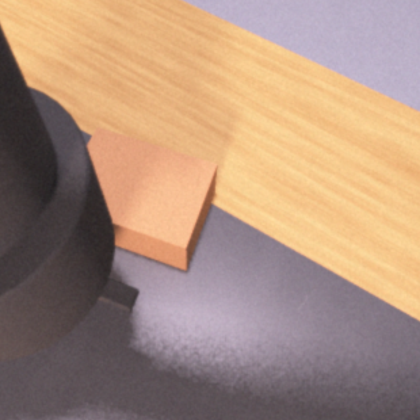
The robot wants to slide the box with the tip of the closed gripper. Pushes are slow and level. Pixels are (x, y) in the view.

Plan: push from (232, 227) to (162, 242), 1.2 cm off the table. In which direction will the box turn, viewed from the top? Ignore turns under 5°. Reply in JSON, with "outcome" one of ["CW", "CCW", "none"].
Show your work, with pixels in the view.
In the view, it goes mostly left.
The center of mass is at (141, 197). Projected to the push's height, it's at (142, 202).
The push's line passes below the center of mass.
Pushing left, below the center of mass, turns it clockwise.
Answer: {"outcome": "CW"}
